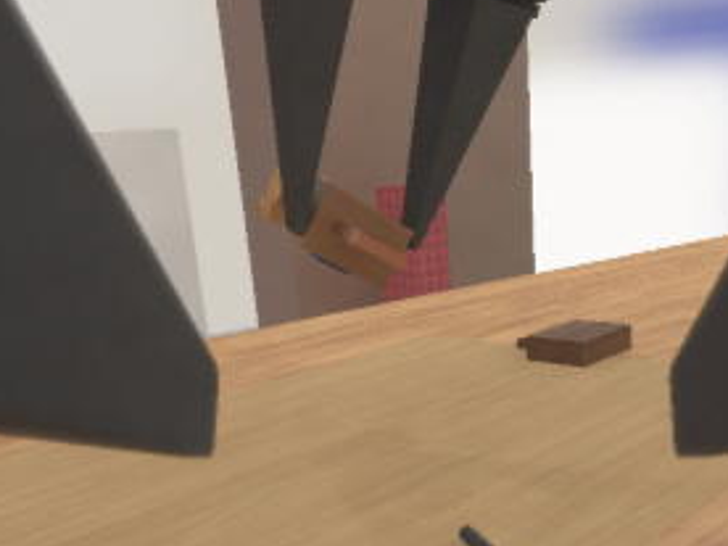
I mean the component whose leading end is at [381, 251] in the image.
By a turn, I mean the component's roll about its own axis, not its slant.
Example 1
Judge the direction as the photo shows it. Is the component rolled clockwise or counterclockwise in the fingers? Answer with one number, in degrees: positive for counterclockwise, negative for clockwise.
-19
